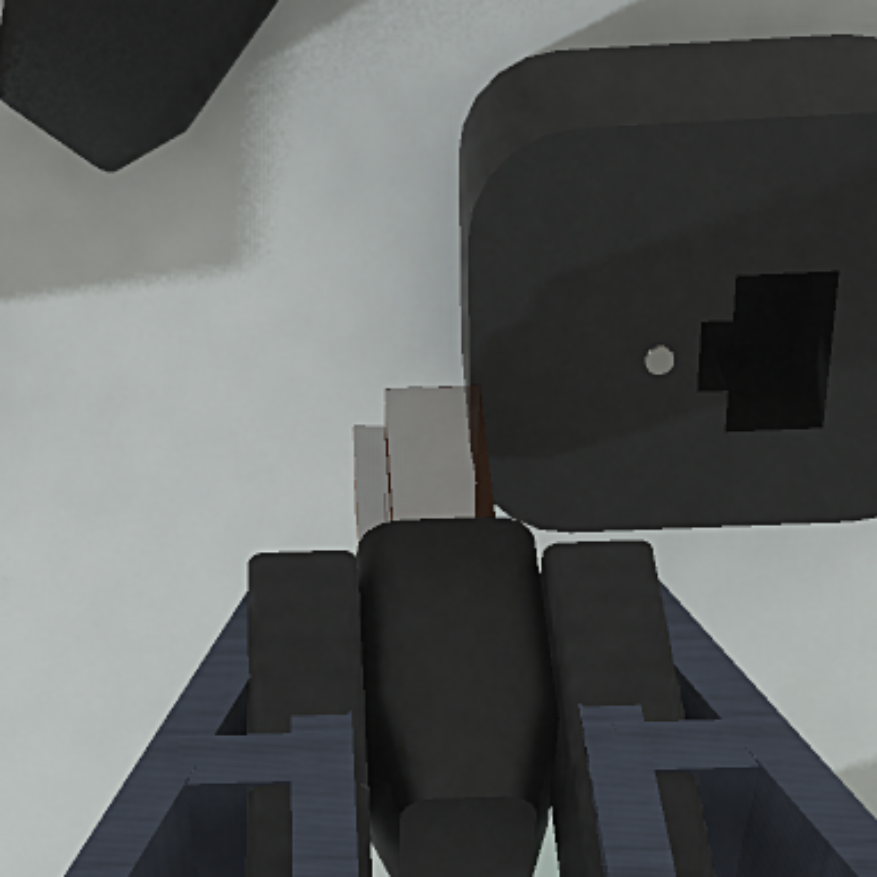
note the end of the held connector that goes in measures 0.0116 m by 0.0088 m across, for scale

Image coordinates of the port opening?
(780, 353)
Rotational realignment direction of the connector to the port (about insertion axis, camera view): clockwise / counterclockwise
counterclockwise
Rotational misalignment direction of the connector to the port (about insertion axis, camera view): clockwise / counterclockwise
clockwise
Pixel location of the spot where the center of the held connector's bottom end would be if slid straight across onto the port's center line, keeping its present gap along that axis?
(791, 378)
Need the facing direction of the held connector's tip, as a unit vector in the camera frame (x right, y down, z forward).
[0.00, -0.75, 0.66]
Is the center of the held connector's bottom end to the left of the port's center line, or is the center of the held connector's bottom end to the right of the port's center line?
left
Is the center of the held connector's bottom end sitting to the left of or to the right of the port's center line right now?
left
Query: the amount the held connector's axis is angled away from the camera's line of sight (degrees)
41.1
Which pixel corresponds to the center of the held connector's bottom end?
(430, 448)
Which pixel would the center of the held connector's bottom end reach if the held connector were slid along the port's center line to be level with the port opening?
(429, 422)
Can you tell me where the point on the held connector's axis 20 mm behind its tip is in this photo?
(448, 653)
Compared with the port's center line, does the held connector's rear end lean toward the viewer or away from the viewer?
away
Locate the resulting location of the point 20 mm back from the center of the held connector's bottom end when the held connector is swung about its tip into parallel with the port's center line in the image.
(438, 594)
